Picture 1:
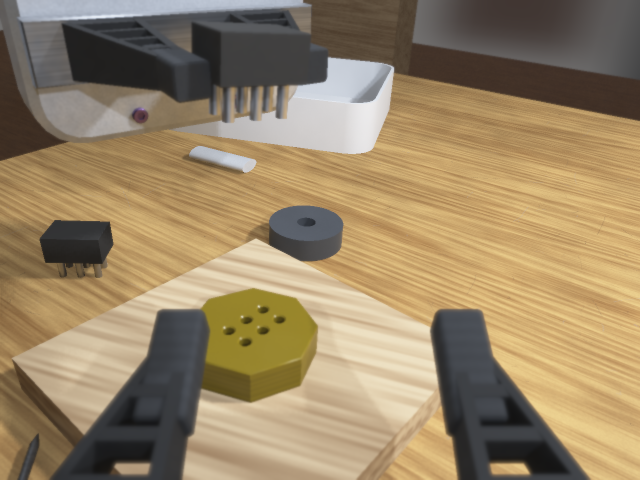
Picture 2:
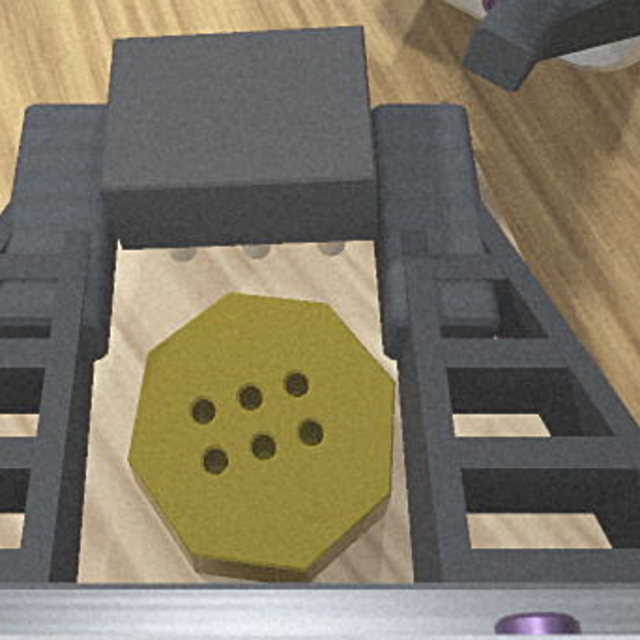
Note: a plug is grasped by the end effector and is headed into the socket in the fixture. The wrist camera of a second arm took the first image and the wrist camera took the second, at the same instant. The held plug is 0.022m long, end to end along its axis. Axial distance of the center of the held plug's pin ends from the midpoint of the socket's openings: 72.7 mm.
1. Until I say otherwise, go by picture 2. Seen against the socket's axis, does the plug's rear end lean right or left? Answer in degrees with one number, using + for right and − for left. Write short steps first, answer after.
Leading end at [256, 211]
20 mm back along its center line: [239, 116]
If it were straight, that would be at [253, 113]
The difference has a component of 14.3 px left
At about 10.42 px/mm, that's 14.3 / 10.42 = 1.4 mm
Its rear end leans asin(1.4 / 20) = 4° that way, so its leading end points right
So: -4

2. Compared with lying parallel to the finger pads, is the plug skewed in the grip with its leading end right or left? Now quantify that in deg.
right, 5°

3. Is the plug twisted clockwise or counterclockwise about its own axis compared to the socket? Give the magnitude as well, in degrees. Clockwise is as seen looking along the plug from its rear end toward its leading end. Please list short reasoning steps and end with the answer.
Across its leading end, its midline runs from [174, 215] to [338, 208]
Matched to the socket, that would run from [176, 235] to [334, 188]
So it's rolled about 15° clockwise
So: clockwise, 15°

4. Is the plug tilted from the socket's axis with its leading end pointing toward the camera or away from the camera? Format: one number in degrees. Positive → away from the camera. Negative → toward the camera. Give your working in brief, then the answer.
Leading end at [256, 211]
20 mm back along its center line: [239, 116]
If it were straight, that would be at [253, 113]
The difference has a component of 2.6 px toward the camera
At about 8.84 px/mm, that's 2.6 / 8.84 = 0.3 mm
Its rear end leans asin(0.3 / 20) = 1° that way, so its leading end points away from the camera
So: 1

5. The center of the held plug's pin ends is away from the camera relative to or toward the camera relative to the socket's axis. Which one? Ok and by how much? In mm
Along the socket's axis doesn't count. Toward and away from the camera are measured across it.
toward, 0.4 mm
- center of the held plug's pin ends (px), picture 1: [248, 115]
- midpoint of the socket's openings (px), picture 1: [254, 324]
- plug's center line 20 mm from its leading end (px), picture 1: [251, 37]
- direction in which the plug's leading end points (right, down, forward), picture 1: [-0.10, 0.88, 0.46]
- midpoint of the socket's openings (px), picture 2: [257, 421]
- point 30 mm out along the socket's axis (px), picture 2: [254, 352]
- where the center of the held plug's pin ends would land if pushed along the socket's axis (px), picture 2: [262, 423]
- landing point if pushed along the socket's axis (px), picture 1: [251, 324]
